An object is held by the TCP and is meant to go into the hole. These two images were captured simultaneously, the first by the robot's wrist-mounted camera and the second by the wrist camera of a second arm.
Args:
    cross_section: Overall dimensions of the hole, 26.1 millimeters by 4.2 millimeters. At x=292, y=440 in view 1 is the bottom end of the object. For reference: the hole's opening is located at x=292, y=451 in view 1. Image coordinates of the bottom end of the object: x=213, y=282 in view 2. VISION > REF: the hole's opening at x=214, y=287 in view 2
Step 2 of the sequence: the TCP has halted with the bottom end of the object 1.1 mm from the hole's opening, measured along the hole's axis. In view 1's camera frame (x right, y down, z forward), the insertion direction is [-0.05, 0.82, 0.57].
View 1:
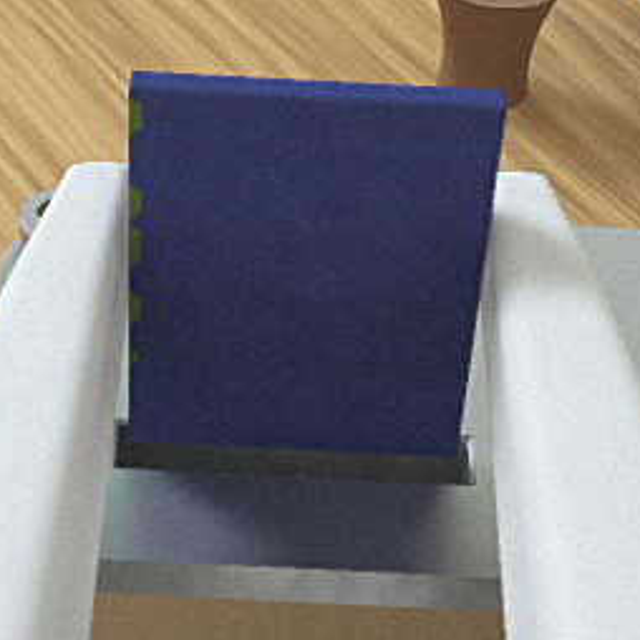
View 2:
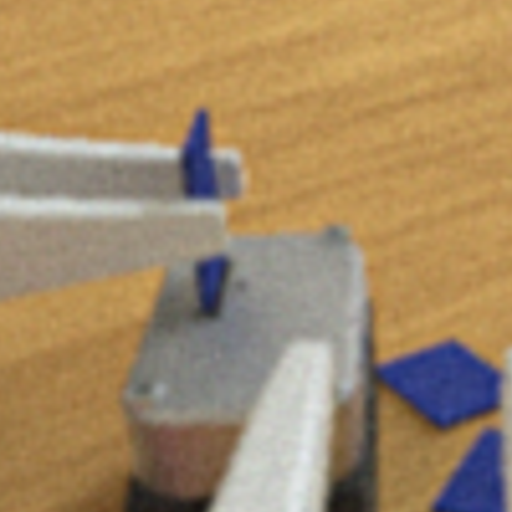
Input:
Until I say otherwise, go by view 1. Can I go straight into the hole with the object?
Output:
Yes. It's lined up and straight, so push it straight in.
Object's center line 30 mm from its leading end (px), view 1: x=316, y=113
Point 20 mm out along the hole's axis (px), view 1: x=307, y=245
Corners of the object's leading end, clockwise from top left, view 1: x=130, y=422, x=455, y=438, x=456, y=459, x=127, y=443
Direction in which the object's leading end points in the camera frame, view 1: [-0.05, 0.82, 0.57]
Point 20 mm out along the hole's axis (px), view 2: x=201, y=193
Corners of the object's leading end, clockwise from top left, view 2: x=216, y=256, x=226, y=256, x=211, y=310, x=200, y=311
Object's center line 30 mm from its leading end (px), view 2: x=195, y=139
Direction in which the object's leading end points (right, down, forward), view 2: [0.06, 0.90, 0.43]
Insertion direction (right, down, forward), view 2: [0.06, 0.90, 0.43]
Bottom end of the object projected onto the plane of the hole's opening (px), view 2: x=214, y=287
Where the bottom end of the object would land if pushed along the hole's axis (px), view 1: x=292, y=451
